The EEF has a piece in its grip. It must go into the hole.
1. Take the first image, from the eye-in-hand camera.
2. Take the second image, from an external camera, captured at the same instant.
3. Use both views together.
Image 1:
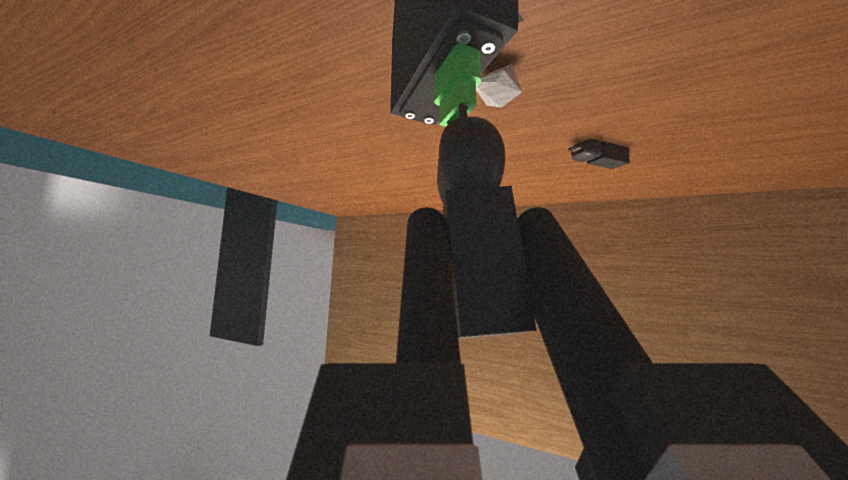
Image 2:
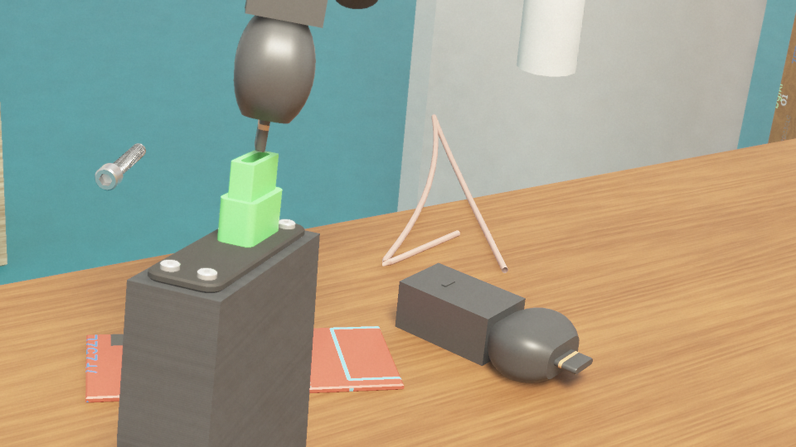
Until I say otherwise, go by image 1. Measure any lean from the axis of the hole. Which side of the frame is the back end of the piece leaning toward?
Right
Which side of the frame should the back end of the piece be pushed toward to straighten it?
Left
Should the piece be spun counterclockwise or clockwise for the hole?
Clockwise
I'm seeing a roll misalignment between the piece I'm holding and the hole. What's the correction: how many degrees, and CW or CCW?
24.0° CW
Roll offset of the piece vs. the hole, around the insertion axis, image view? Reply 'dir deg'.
ccw 24.0
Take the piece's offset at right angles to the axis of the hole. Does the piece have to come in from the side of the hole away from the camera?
No
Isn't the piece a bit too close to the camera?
Yes
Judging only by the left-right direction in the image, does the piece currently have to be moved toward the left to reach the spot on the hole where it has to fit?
Yes
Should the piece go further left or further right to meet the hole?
left
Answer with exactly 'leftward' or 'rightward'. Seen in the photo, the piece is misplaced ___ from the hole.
rightward
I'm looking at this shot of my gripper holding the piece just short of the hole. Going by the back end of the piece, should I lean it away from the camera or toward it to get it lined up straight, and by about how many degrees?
Away from the camera, 3.8°
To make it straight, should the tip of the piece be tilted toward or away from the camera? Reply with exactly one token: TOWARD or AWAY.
TOWARD
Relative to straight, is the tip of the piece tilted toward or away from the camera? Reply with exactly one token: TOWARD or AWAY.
AWAY
